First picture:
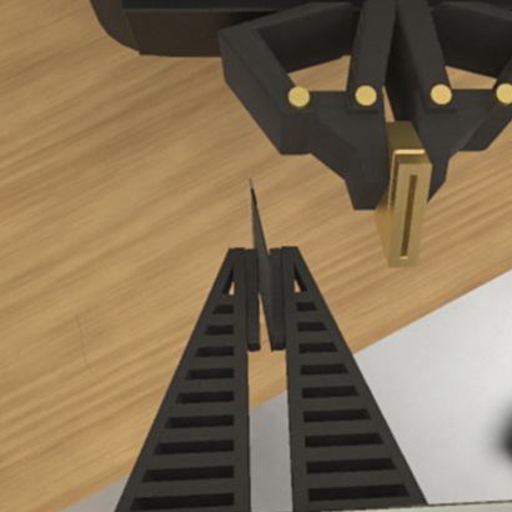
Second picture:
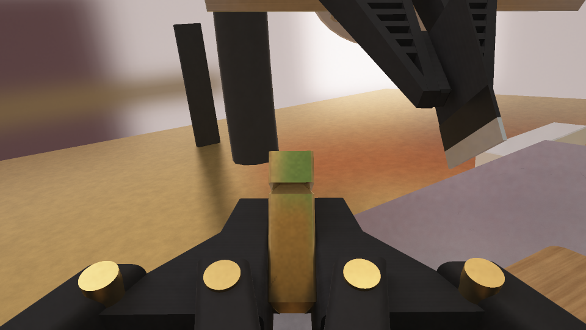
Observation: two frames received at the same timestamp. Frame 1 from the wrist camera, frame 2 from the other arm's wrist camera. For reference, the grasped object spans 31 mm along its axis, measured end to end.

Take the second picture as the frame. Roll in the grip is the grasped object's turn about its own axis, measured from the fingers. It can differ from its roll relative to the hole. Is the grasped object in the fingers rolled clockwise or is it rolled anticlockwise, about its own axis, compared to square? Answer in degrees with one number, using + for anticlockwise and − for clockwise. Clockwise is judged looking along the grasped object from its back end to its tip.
0
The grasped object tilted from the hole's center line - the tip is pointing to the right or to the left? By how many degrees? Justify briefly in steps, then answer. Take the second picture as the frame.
Tip at (473, 156)
30 mm back along its center line: (439, 20)
If it were straight, that would be at (455, 18)
The difference has a component of 16.3 px to the left
At about 5.16 px/mm, that's 16.3 / 5.16 = 3.2 mm
Its back end leans asin(3.2 / 30) = 6° that way, so its tip points to the right
=> 6° right
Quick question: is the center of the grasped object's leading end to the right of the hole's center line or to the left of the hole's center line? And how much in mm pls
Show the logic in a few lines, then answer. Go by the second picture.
Tip at (473, 156), hole at (291, 169)
Gap along the axis ≈ 1.9 mm
Pushed straight in, it lands at (474, 166)
Its miss has a component of 183.4 px to the right
Scale that way ≈ 5.38 px/mm
Offset = 183.4 / 5.38 = 34.1 mm
=> 34.1 mm right
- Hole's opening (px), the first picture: (408, 218)
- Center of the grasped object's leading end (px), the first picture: (251, 220)
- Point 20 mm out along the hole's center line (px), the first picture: (428, 270)
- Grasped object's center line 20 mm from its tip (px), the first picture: (263, 275)
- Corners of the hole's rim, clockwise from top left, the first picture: (410, 176), (417, 175), (407, 257), (400, 257)
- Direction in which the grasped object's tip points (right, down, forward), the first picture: [-0.18, -0.62, 0.76]
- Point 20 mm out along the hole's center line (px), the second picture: (290, 75)
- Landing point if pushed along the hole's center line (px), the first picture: (251, 216)
